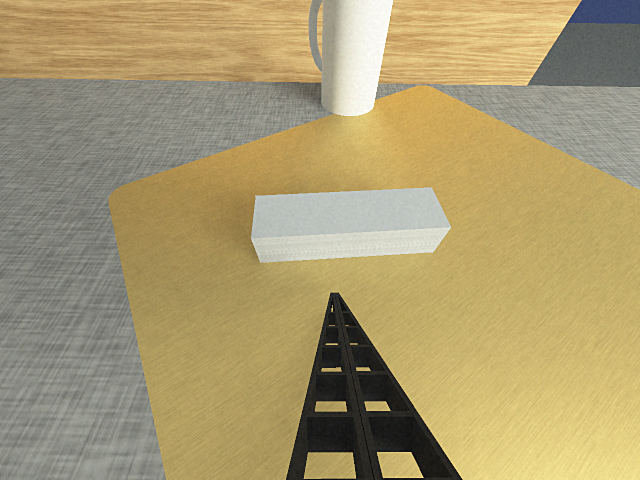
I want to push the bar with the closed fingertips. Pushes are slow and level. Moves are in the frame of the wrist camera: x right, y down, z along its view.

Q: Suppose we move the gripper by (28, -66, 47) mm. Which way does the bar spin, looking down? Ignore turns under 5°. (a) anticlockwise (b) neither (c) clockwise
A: a

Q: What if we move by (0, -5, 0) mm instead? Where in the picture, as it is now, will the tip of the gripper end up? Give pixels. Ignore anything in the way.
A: (334, 288)

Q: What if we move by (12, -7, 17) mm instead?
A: (350, 280)

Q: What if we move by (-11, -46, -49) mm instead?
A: (315, 208)

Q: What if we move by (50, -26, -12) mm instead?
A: (427, 254)

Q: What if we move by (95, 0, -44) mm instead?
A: (568, 321)
